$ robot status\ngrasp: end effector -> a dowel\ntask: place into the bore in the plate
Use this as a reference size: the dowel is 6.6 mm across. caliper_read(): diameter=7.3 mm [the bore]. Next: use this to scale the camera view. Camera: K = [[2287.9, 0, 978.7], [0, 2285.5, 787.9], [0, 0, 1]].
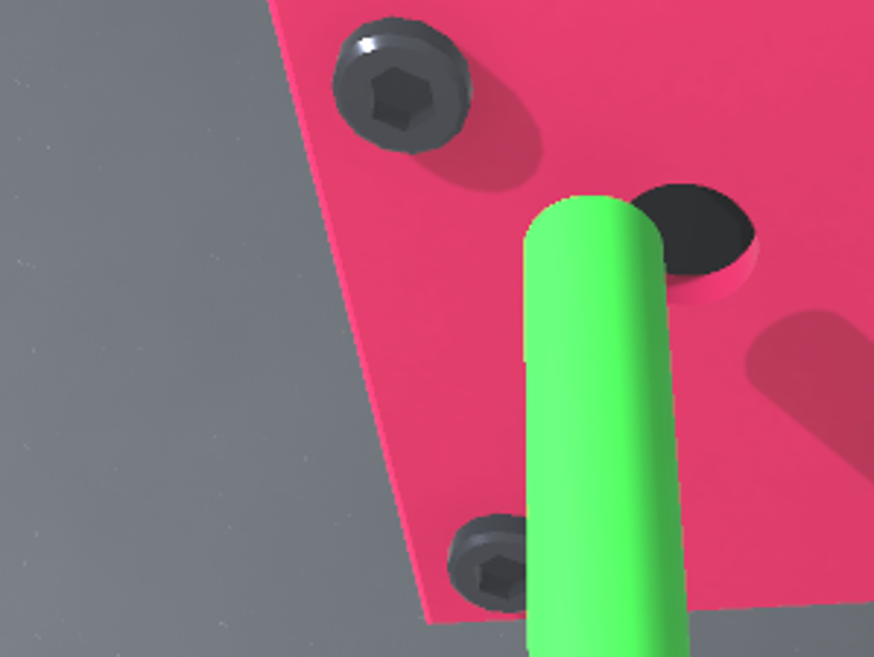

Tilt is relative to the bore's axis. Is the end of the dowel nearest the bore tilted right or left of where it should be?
left
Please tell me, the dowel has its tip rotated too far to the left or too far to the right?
Too far to the left.
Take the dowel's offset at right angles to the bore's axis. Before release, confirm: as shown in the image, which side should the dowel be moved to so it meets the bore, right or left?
Right
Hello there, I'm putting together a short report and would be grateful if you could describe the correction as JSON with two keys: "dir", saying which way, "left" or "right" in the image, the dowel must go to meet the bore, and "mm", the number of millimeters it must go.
{"dir": "right", "mm": 4}
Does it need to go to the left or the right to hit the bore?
right
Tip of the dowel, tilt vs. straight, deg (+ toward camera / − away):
4°
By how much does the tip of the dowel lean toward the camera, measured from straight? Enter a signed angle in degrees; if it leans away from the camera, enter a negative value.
4°
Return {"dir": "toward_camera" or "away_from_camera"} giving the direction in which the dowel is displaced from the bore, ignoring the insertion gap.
{"dir": "toward_camera"}
